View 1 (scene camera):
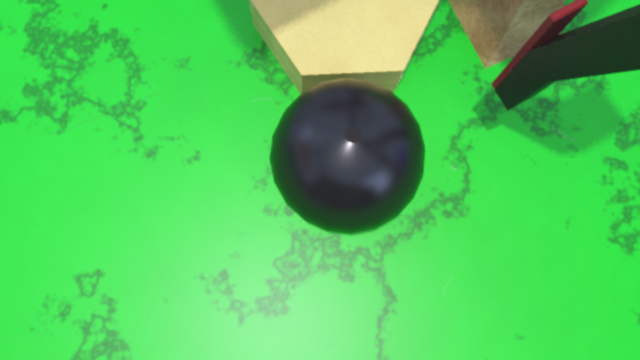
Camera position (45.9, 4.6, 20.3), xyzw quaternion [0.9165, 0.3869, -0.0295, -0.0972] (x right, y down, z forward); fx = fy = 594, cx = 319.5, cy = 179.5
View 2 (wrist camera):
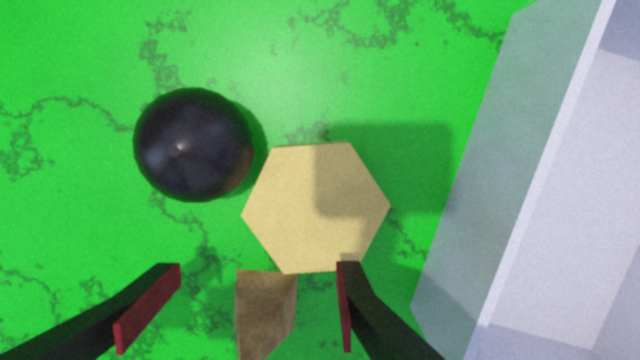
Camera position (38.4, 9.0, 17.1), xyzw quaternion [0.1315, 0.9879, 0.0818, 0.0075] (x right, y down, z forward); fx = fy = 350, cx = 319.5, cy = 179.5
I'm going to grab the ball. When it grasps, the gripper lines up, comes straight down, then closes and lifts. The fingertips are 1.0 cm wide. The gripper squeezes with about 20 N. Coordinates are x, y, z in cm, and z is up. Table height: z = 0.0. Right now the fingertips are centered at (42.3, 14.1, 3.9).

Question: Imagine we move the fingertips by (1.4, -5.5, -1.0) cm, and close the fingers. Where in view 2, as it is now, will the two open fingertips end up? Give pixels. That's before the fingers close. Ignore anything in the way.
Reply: (114, 149) and (267, 148)

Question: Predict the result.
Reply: It's held firmly, and lifts cleanly.

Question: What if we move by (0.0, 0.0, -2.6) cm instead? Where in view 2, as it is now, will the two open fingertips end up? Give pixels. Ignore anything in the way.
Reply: (202, 249) and (332, 248)
